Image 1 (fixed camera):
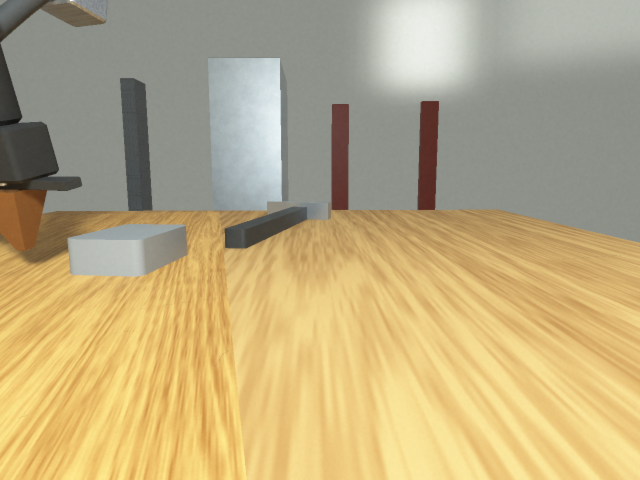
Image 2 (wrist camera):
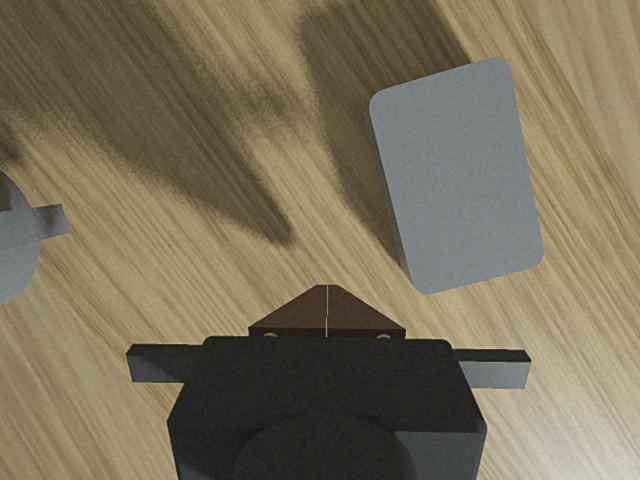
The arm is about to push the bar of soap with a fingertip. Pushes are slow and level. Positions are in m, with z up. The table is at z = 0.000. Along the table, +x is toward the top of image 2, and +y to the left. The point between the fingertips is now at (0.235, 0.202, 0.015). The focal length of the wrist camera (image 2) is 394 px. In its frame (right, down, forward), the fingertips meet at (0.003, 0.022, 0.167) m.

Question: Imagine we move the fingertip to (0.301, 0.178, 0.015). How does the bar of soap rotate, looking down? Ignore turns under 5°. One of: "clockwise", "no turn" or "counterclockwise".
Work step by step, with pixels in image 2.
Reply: The push goes from (327, 291) to (387, 129).
In image 2, it goes mostly up.
The center of mass is at (449, 181).
The push's line passes left of the center of mass.
Pushing up, left of the center of mass, turns it clockwise.
Answer: clockwise

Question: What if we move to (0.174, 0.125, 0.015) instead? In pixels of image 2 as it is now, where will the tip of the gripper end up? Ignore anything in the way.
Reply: (498, 422)
